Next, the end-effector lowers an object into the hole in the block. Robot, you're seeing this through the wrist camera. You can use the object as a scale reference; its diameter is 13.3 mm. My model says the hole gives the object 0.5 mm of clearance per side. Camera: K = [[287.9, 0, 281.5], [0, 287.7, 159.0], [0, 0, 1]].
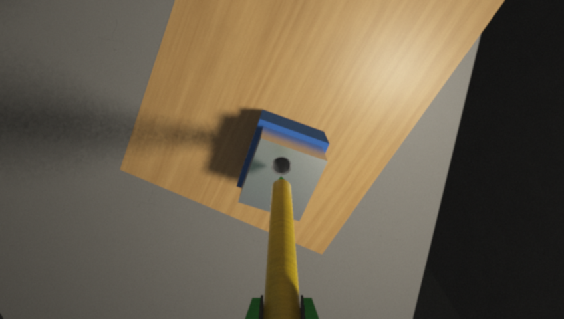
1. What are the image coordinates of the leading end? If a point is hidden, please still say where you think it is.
(281, 177)

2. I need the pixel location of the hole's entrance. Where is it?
(281, 166)

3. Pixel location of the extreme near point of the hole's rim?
(281, 157)

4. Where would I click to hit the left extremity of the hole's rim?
(272, 166)

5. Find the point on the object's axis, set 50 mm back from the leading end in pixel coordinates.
(281, 211)

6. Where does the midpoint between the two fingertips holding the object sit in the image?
(281, 309)

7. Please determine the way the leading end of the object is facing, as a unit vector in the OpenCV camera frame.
[0.00, -0.34, 0.94]

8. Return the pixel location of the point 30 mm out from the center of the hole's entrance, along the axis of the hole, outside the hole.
(281, 183)

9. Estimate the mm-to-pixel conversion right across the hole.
1.2

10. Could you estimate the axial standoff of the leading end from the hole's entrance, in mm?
20 mm

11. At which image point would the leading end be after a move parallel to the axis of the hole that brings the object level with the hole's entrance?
(281, 166)

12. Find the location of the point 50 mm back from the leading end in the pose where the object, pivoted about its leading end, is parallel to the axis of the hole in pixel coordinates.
(281, 215)

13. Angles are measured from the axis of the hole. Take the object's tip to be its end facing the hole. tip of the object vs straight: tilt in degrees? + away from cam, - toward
+2.9°
